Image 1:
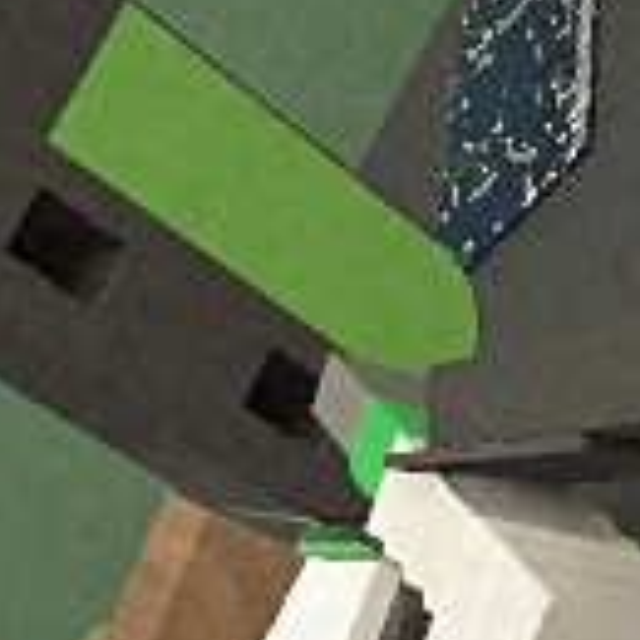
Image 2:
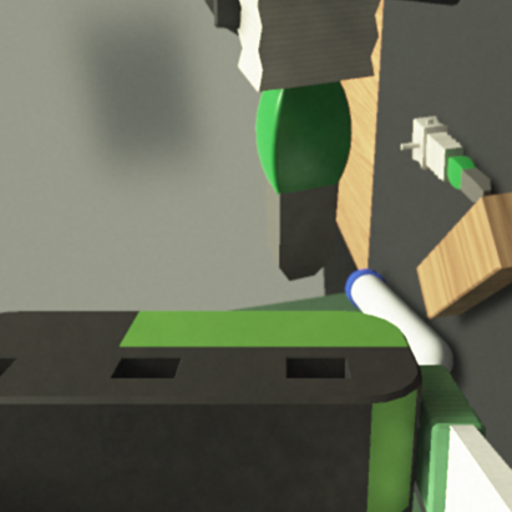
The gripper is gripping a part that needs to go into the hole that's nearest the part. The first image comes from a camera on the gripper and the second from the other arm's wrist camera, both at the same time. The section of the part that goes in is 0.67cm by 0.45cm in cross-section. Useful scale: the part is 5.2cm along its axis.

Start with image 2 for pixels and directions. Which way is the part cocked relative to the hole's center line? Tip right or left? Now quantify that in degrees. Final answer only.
Left, 1.4 degrees

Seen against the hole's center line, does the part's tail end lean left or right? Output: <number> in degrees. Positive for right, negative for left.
1.4

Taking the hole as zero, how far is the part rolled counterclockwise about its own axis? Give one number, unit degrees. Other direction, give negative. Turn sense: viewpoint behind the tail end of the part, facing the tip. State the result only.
19.5

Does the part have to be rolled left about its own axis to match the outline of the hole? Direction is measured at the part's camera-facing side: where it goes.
Yes

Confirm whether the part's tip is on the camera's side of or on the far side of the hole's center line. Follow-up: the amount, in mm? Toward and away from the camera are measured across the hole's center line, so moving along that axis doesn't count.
Far side, 1 mm

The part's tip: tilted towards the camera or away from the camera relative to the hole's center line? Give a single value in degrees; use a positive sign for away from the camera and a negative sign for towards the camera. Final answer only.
21.1

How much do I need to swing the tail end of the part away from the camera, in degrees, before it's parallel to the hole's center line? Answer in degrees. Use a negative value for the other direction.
21.1

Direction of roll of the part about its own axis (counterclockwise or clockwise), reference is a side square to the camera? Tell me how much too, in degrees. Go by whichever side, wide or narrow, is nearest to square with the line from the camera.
Counterclockwise, 21.9 degrees

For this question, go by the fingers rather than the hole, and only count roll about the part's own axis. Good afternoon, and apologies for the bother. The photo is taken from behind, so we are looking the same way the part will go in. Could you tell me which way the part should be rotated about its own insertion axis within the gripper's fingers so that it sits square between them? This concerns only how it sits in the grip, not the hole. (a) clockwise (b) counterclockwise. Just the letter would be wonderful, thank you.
b

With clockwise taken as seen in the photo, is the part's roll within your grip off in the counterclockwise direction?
No
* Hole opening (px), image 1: x=296, y=401
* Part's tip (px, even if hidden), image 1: x=350, y=377
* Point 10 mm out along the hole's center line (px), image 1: x=355, y=402
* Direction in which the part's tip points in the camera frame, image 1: [-0.38, -0.43, 0.82]
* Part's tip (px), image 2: x=299, y=272
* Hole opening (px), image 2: x=317, y=367
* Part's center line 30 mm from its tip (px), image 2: x=307, y=17
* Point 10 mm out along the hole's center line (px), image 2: x=318, y=292
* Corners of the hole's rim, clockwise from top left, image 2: x=286, y=357, x=345, y=357, x=350, y=378, x=287, y=378
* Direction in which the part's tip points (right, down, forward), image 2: [-0.01, 0.79, 0.62]
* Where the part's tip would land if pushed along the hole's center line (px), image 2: x=298, y=364
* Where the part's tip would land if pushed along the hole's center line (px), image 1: x=276, y=378
